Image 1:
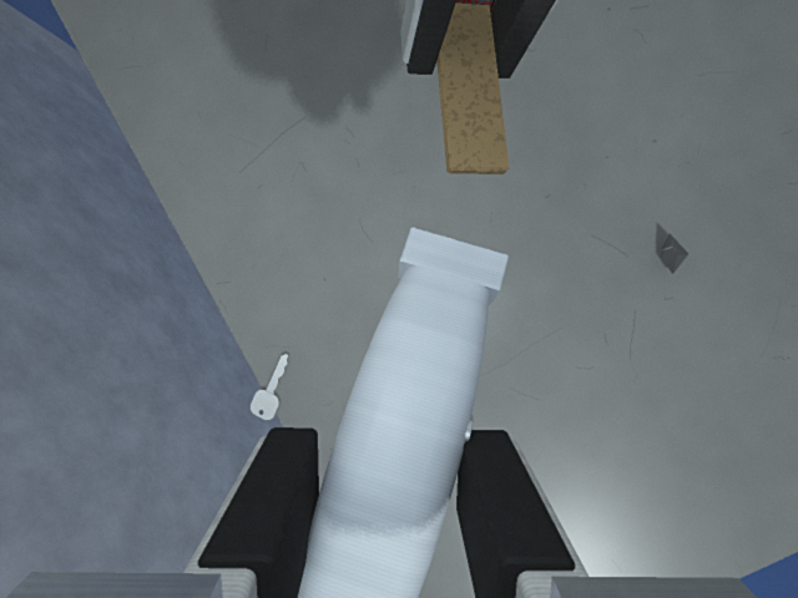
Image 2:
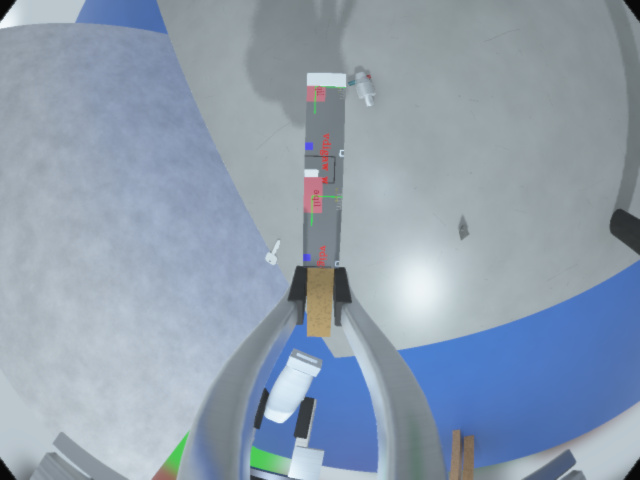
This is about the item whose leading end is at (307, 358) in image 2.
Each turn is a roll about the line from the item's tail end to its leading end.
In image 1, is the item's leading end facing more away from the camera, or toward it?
away
